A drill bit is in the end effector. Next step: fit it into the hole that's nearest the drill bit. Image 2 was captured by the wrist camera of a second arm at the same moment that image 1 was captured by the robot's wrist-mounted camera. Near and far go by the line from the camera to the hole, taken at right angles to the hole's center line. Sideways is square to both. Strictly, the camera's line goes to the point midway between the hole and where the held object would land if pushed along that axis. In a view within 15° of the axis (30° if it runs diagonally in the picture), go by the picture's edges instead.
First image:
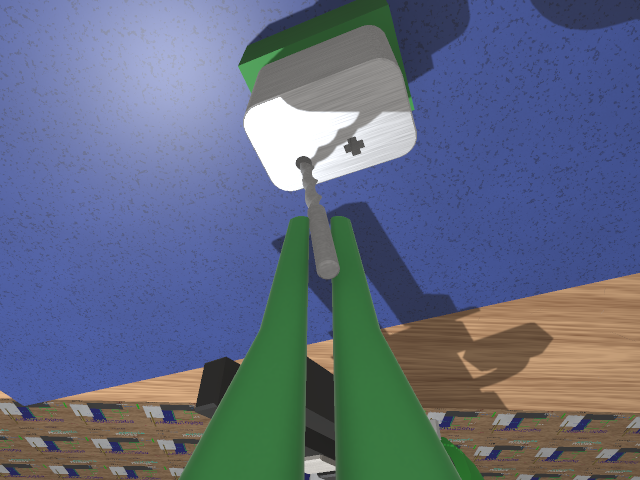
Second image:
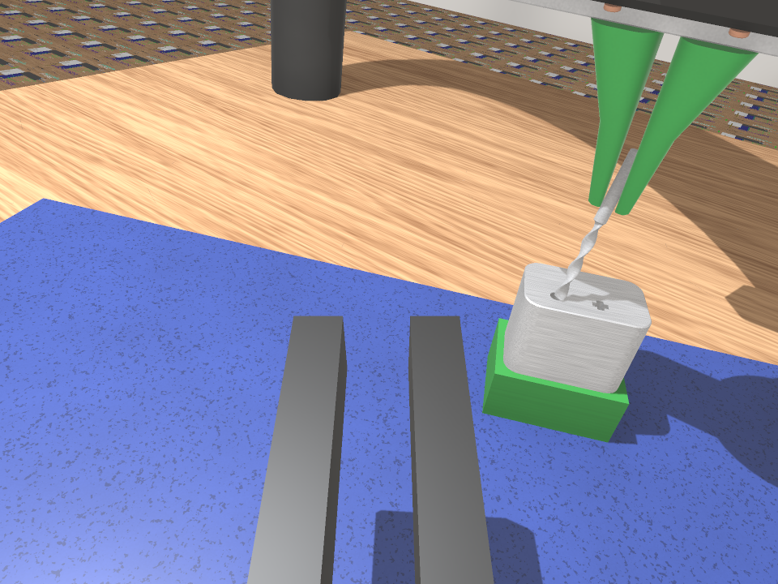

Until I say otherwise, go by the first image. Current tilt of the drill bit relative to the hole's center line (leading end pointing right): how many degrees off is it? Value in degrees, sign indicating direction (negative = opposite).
-5
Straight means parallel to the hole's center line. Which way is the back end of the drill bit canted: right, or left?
It's canted right.
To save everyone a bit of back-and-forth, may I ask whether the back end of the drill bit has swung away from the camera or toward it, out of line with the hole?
Toward
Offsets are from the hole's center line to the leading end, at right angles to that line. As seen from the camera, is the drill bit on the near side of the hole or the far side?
far
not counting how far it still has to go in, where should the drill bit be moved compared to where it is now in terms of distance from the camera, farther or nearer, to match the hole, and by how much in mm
nearer, 1 mm
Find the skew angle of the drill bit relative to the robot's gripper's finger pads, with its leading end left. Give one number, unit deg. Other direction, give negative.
6
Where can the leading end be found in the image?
(306, 166)
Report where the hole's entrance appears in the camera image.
(303, 163)
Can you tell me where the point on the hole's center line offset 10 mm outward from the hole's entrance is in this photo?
(302, 178)
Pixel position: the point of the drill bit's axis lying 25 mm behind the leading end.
(312, 195)
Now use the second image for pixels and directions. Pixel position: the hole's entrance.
(556, 296)
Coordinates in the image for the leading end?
(558, 297)
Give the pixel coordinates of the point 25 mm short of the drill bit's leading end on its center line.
(586, 246)
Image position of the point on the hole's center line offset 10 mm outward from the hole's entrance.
(564, 277)
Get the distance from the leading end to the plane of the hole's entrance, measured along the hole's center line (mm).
0
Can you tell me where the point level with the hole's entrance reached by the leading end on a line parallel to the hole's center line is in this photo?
(558, 298)
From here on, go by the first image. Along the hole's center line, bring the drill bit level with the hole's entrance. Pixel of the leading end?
(306, 165)
